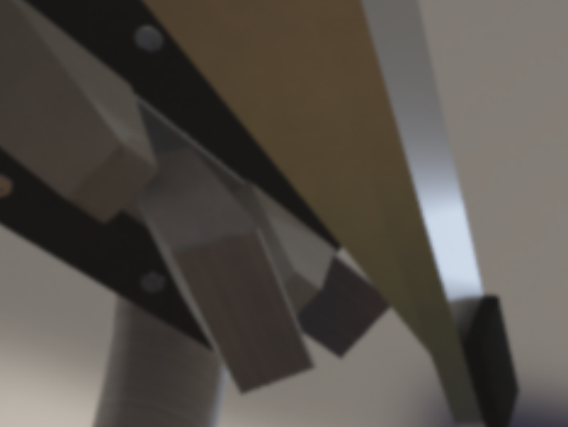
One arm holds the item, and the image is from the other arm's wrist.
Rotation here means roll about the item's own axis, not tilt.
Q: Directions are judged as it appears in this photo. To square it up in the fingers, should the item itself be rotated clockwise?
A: no
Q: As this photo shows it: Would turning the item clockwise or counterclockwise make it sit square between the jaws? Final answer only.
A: counterclockwise
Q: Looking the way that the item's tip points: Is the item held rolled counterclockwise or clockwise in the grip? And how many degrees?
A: counterclockwise, 30.5 deg
